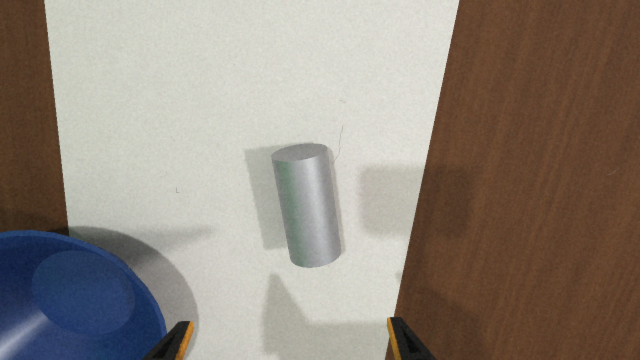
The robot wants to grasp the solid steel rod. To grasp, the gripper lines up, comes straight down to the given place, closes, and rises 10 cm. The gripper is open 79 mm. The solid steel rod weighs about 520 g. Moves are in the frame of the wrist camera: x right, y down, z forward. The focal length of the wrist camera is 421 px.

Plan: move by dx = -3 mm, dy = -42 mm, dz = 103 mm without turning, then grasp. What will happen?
It's held firmly, and lifts cleanly.

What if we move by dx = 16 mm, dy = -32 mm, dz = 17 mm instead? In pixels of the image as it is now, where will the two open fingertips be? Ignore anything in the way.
(240, 240) and (415, 237)

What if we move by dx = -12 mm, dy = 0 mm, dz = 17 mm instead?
(179, 312) and (355, 308)
